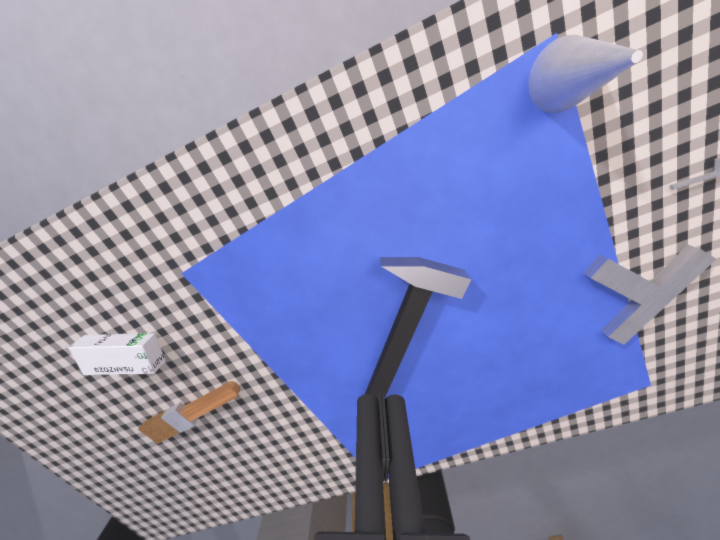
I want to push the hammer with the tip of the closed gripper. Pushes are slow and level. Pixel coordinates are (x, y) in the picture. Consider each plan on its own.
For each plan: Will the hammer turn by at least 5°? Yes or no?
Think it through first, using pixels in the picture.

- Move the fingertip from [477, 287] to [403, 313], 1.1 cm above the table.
Center of mass: [425, 285]
Looking along the push, its line passes 2.3 cm left of the center of mass.
Pushing on the left turns it clockwise.
Answer: Yes

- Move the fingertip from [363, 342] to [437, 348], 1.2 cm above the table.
Center of mass: [425, 285]
Looking along the push, its line passes 7.7 cm right of the center of mass.
Pushing on the right turns it counterclockwise.
Answer: Yes

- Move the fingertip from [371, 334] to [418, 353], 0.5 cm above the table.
Center of mass: [425, 285]
Looking along the push, its line passes 8.3 cm right of the center of mass.
Pushing on the right turns it counterclockwise.
Answer: Yes

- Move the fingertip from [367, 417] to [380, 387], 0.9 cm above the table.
Center of mass: [425, 285]
The line of the push goes through the center of mass.
That leaves almost no lever to turn it.
Answer: No

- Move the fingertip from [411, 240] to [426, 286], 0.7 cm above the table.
Center of mass: [425, 285]
Looking along the push, its line passes 0.1 cm left of the center of mass.
That leaves almost no lever to turn it.
Answer: No
